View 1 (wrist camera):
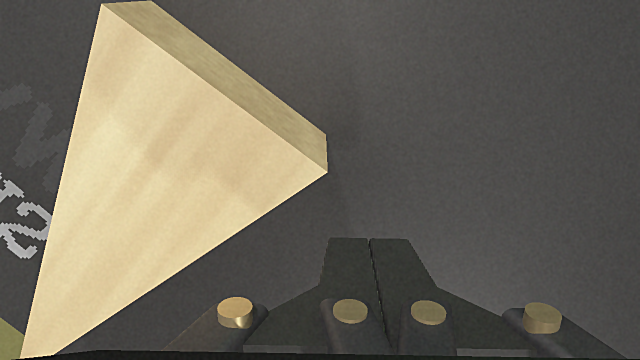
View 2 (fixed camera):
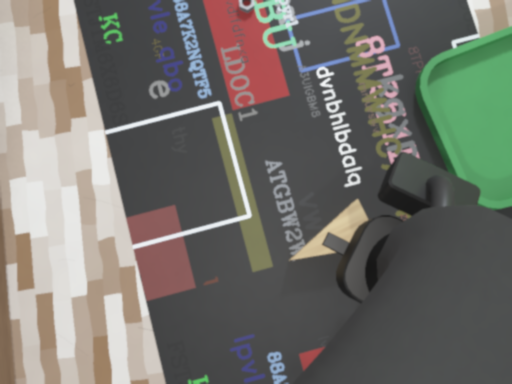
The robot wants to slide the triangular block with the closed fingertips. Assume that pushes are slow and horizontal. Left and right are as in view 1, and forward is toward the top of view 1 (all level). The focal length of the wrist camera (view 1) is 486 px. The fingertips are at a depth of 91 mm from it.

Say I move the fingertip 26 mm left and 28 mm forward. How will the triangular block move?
It slides, and turns counterclockwise by about 35° (seen from above).

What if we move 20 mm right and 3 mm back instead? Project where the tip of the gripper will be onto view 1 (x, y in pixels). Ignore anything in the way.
(472, 280)
